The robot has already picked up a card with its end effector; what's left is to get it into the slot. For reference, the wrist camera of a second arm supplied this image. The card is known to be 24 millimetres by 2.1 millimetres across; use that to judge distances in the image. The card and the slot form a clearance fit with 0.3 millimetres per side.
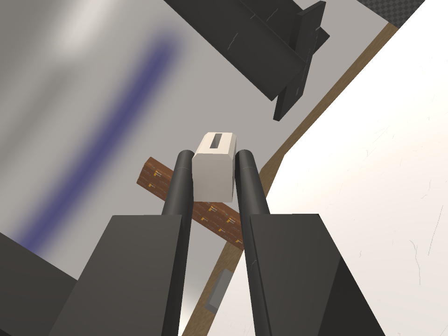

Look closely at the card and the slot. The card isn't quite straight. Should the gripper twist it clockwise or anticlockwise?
anticlockwise
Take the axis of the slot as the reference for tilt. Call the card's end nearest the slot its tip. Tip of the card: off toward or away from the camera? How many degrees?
Away, 19°
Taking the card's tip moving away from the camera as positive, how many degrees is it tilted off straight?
19°
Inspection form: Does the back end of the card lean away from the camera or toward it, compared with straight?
The back end leans 19° toward the camera.
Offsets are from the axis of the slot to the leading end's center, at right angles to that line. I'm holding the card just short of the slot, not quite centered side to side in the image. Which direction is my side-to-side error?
Rightward.
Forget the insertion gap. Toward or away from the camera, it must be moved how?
Away from the camera
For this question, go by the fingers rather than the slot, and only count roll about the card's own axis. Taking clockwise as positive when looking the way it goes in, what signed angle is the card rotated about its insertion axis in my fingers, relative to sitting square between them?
3°
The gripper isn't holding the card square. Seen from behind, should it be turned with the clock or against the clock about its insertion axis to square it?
It should be turned against the clock.
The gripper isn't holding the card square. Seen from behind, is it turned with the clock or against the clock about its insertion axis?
It's turned with the clock.
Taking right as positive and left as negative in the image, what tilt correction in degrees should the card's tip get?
7°
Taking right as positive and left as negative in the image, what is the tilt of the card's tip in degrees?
-7°
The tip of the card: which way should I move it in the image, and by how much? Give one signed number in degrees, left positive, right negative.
-7°
